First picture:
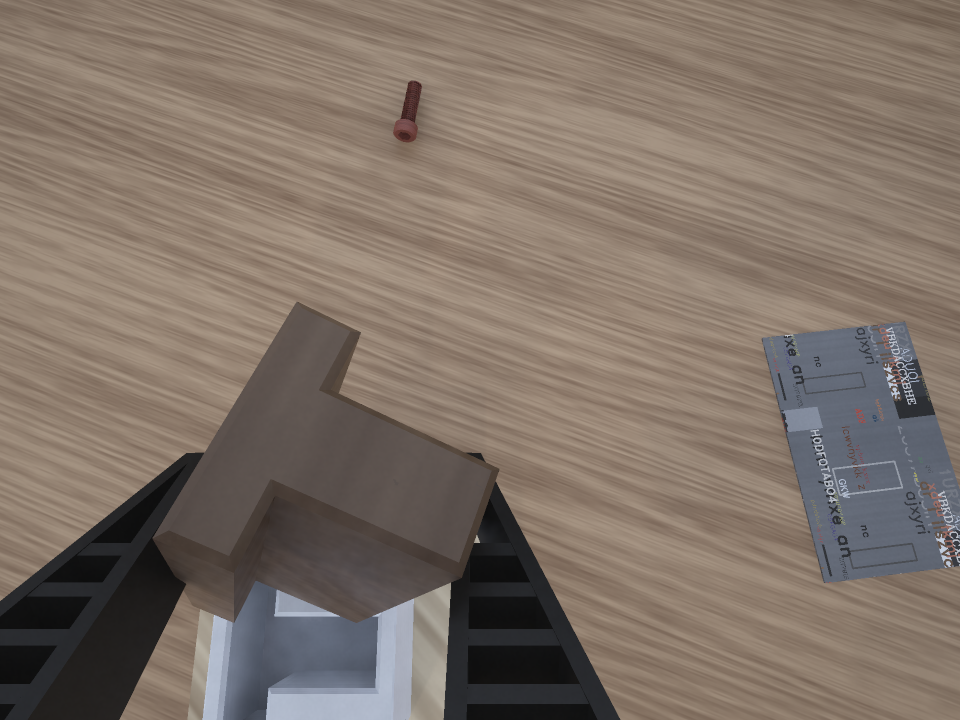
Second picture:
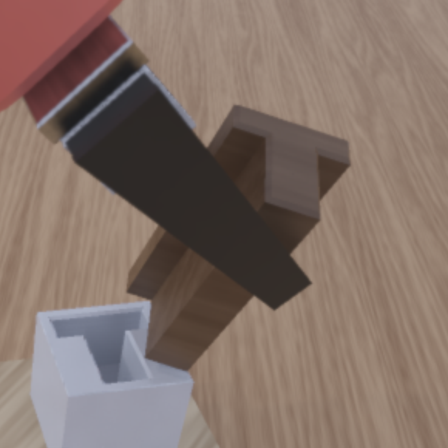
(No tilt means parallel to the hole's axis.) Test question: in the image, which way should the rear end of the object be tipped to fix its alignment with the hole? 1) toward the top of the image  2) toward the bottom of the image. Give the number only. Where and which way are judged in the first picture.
2
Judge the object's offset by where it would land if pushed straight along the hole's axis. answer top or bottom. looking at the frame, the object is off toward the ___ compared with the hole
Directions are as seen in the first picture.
top
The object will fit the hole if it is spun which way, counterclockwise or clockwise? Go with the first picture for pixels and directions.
counterclockwise
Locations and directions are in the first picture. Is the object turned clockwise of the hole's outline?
Yes.
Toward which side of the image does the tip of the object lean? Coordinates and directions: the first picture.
Left
